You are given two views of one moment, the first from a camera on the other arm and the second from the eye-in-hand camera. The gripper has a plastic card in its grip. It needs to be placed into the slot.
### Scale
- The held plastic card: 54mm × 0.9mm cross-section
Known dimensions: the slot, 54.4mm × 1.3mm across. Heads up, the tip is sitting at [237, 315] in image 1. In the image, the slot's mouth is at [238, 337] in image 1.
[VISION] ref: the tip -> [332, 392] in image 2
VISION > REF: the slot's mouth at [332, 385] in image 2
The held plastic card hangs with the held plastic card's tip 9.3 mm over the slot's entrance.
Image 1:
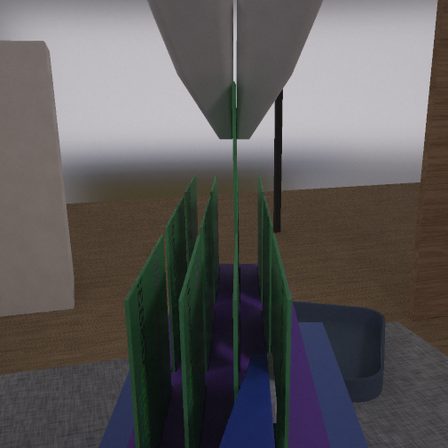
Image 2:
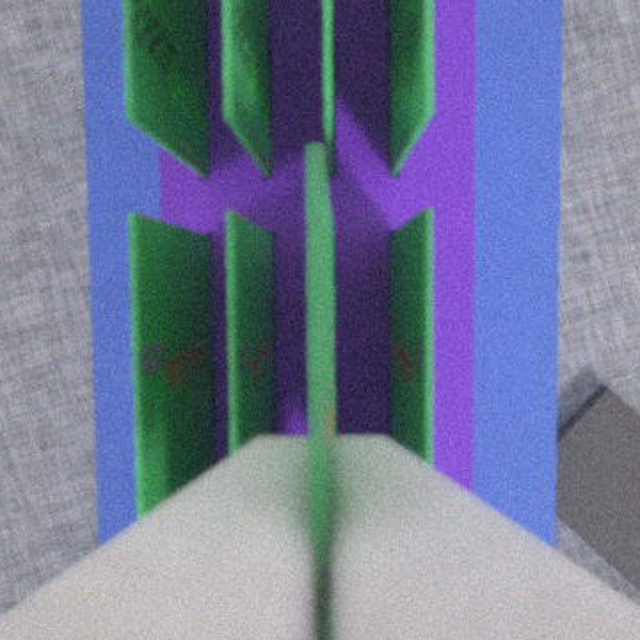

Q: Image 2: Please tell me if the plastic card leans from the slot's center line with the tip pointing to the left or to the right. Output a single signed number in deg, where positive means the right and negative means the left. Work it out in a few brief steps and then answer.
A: Tip at [332, 392]
50 mm back along its center line: [327, 463]
If it were straight, that would be at [330, 463]
The difference has a component of 2.9 px to the left
At about 9.58 px/mm, that's 2.9 / 9.58 = 0.3 mm
Its back end leans asin(0.3 / 50) = 0° that way
Final answer: 0
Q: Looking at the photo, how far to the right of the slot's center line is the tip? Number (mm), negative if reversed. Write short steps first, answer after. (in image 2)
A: Tip at [332, 392], slot at [332, 385]
Gap along the axis ≈ 9.3 mm
Pushed straight in, it lands at [332, 385]
Its miss has a component of 0.1 px to the left
Scale that way ≈ 5.57 px/mm
Offset = 0.1 / 5.57 = 0.0 mm
Final answer: 0.0
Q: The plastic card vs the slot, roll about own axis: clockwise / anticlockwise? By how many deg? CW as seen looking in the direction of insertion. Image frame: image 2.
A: 0°
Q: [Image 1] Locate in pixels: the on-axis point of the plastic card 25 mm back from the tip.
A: [236, 254]
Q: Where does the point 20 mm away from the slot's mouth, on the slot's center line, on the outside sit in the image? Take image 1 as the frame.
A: [237, 290]
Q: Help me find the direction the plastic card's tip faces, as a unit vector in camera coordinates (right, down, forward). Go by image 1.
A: [0.02, 0.95, 0.31]
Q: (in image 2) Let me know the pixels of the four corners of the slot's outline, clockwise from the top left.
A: [327, 238], [334, 238], [337, 527], [330, 527]
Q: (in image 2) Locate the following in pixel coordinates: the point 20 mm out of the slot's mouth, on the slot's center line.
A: [332, 403]
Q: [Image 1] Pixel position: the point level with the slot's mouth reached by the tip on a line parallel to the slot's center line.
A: [237, 337]
